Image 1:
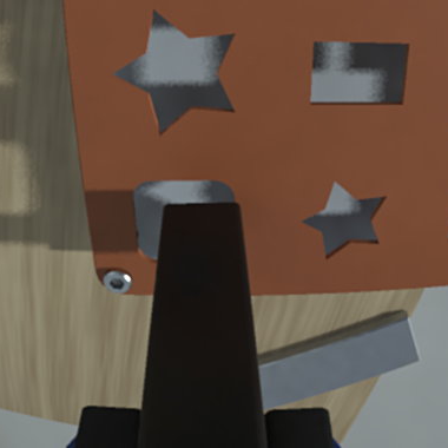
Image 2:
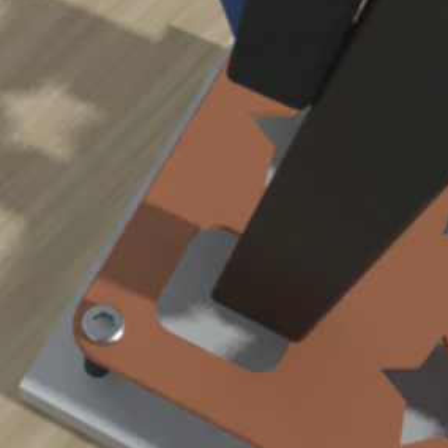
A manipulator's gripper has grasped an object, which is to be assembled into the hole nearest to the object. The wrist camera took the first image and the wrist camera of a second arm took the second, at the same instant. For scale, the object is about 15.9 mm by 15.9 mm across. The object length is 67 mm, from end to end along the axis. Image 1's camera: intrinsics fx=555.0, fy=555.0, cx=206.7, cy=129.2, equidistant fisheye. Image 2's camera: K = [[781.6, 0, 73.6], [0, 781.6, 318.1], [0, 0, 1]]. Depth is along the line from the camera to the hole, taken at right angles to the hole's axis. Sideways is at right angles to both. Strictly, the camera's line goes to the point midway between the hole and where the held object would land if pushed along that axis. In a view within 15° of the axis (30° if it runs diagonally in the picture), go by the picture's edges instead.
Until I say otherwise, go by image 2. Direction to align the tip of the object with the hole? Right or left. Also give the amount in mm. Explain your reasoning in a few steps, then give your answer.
Leading end at [273, 282], hole at [236, 295]
Gap along the axis ≈ 6.5 mm
Pushed straight in, it lands at [263, 298]
Its miss has a component of 25.7 px right
Scale that way ≈ 6.13 px/mm
Offset = 25.7 / 6.13 = 4.2 mm
So: Left, 4.2 mm
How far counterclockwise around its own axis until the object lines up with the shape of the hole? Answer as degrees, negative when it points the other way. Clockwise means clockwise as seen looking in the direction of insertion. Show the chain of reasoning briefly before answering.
Across its leading end, its midline runs from [228, 259] to [319, 305]
Matched to the hole, that would run from [228, 259] to [319, 305]
So it's rolled about 0°
So: 0
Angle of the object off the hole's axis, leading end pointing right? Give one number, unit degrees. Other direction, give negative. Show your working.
Leading end at [273, 282]
50 mm back along its center line: [419, 73]
If it were straight, that would be at [403, 68]
The difference has a component of 16.1 px right
At about 10.39 px/mm, that's 16.1 / 10.39 = 1.5 mm
Its rear end leans asin(1.5 / 50) = 2° that way, so its leading end points left
So: -2
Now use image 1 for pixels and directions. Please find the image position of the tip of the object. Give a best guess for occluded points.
[202, 234]
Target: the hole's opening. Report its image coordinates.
[184, 224]
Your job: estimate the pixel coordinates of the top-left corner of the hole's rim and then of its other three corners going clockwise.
[130, 180], [235, 180], [234, 264], [139, 263]
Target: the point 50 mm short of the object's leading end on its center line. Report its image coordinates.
[203, 430]
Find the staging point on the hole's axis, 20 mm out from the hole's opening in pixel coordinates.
[178, 281]
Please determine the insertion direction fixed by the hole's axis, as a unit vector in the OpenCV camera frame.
[0.02, -0.40, 0.92]
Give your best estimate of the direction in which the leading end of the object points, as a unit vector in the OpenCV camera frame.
[-0.01, -0.39, 0.92]
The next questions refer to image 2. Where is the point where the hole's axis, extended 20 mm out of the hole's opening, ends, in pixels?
[265, 238]
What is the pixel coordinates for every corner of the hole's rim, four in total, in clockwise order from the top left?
[204, 215], [323, 272], [270, 382], [145, 318]
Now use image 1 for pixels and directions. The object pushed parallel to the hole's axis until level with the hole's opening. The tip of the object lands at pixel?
[203, 217]
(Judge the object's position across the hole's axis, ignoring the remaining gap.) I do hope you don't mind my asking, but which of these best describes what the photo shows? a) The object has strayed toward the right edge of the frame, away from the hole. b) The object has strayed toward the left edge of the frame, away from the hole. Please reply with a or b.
a
